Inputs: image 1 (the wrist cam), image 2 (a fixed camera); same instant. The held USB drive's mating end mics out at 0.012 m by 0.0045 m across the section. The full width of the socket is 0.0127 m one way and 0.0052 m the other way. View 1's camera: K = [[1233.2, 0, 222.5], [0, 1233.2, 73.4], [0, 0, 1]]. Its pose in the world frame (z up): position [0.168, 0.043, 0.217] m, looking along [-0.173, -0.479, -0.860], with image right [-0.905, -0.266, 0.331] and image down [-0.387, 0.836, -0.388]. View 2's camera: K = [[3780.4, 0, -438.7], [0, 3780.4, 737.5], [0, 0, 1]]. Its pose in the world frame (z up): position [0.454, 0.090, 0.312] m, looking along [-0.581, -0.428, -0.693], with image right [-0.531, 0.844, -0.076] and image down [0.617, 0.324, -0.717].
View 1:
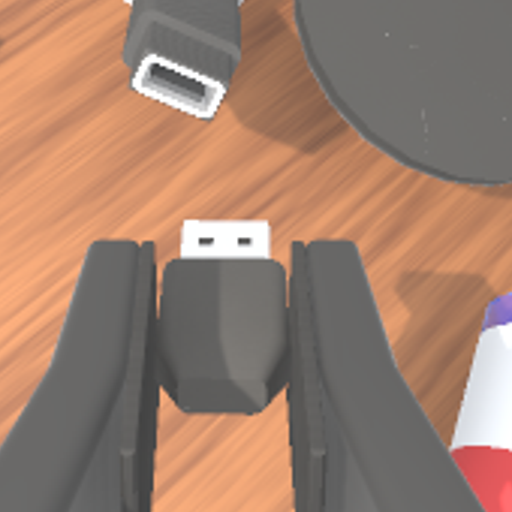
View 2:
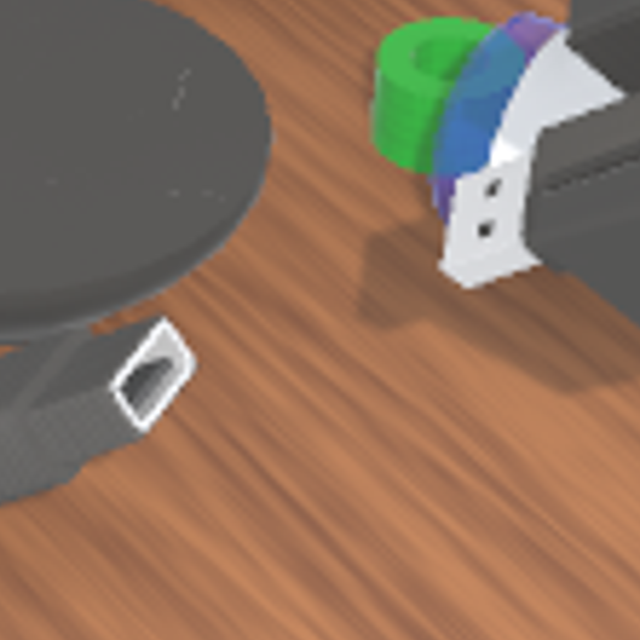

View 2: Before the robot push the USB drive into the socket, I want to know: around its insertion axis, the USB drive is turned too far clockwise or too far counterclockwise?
Too far counterclockwise
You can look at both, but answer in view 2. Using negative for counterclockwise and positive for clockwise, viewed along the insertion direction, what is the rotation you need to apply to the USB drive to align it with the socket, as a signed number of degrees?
+25°
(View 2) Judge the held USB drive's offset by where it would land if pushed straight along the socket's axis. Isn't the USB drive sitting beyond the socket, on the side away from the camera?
Yes
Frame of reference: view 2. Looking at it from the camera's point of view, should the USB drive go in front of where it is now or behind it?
front
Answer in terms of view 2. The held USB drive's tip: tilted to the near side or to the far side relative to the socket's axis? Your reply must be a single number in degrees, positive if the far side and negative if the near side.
+1
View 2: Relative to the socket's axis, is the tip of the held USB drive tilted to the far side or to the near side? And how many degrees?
far side, 1 degree
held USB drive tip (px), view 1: (226, 233)
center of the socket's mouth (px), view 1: (178, 87)
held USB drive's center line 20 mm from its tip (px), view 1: (223, 317)
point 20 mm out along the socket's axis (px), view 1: (173, 142)
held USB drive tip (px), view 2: (460, 234)
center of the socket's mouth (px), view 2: (153, 375)
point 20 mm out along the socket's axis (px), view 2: (285, 328)
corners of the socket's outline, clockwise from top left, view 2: (165, 327), (189, 362), (141, 424), (117, 388)
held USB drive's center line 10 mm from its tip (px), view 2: (534, 207)
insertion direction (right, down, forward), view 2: [-0.62, 0.19, 0.76]
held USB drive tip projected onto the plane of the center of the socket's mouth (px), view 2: (188, 332)
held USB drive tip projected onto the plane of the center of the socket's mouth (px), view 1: (226, 107)
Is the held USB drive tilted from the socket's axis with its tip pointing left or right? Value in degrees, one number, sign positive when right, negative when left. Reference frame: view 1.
+1
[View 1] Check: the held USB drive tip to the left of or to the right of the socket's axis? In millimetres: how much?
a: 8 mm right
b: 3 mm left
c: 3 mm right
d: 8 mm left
a
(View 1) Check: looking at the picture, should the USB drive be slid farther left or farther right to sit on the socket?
Farther left
